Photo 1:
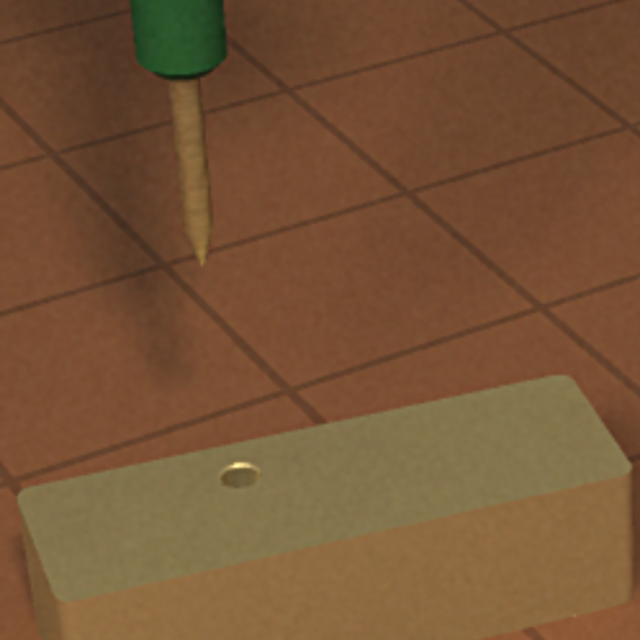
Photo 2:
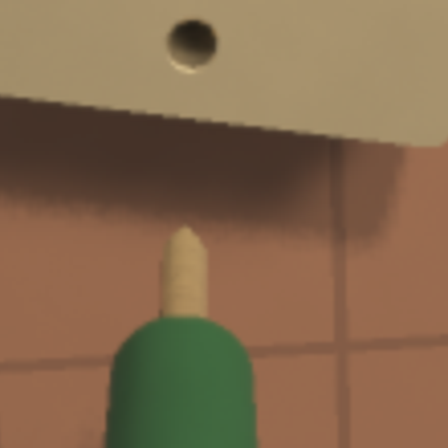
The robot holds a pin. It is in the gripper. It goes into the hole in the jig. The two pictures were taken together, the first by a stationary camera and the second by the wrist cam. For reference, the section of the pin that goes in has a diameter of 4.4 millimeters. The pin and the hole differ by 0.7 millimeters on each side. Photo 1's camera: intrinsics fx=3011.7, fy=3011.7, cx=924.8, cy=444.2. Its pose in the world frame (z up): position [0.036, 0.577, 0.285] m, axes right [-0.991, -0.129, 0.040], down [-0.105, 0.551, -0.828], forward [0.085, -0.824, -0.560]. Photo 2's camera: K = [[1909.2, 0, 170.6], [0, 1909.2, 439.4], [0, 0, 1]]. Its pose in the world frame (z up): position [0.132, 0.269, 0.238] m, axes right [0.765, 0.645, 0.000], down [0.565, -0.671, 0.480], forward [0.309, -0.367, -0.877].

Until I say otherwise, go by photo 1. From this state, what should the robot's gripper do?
Shift the pin 2 mm right and 10 mm towards the camera. Then push it straight in.
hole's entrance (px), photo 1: (239, 475)
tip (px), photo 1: (202, 265)
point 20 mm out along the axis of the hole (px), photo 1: (227, 363)
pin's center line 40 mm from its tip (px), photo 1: (178, 17)
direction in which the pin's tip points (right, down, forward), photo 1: [-0.05, 0.83, 0.55]
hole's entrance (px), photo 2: (192, 45)
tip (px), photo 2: (184, 229)
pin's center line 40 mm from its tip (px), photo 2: (181, 410)
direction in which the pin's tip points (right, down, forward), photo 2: [0.01, -0.48, 0.88]
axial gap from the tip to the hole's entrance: 31 mm
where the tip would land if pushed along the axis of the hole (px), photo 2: (182, 127)
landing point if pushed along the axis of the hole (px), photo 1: (221, 441)
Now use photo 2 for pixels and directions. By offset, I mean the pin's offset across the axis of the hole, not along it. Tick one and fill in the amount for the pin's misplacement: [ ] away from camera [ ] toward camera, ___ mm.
Away from camera, 10 mm
